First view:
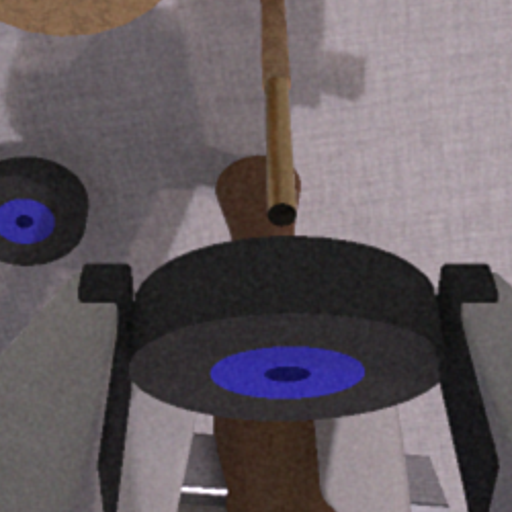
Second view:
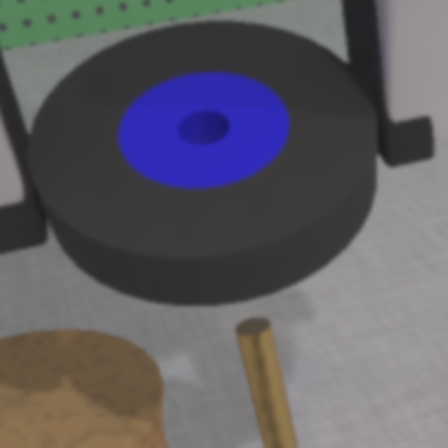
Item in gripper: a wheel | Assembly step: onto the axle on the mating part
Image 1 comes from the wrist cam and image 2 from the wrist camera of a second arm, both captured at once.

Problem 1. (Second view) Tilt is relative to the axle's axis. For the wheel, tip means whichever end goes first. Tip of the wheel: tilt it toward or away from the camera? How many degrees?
Toward, 22°

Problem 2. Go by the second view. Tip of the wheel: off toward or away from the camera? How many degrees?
Away, 22°

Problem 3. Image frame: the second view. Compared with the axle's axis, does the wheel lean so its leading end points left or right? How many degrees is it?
2° left

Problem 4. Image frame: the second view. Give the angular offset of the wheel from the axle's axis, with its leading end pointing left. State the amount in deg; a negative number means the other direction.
2

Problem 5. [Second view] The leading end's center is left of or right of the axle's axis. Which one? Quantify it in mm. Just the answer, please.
0.6 mm left

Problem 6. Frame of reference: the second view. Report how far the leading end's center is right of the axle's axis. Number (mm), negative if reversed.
-0.6

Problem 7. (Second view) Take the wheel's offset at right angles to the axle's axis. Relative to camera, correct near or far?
Near

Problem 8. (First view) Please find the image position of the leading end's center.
(284, 299)

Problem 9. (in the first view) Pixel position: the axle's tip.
(282, 215)

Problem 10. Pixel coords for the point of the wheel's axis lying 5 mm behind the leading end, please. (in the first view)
(285, 337)

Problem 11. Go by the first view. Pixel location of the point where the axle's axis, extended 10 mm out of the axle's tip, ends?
(284, 261)

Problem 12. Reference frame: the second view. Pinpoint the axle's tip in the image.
(252, 326)

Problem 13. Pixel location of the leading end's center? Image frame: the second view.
(214, 183)

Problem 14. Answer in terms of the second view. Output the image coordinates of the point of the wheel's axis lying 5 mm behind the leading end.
(209, 154)

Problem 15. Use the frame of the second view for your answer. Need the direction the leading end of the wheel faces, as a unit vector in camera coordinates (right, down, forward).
[0.00, 0.59, 0.81]

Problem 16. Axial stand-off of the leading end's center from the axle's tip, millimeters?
20.3 mm

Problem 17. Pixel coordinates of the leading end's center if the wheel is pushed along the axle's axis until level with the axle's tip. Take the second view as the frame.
(245, 315)

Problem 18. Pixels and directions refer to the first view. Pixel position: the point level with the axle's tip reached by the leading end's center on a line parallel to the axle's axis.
(280, 198)

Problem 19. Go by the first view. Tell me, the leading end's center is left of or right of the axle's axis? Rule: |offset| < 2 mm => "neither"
neither
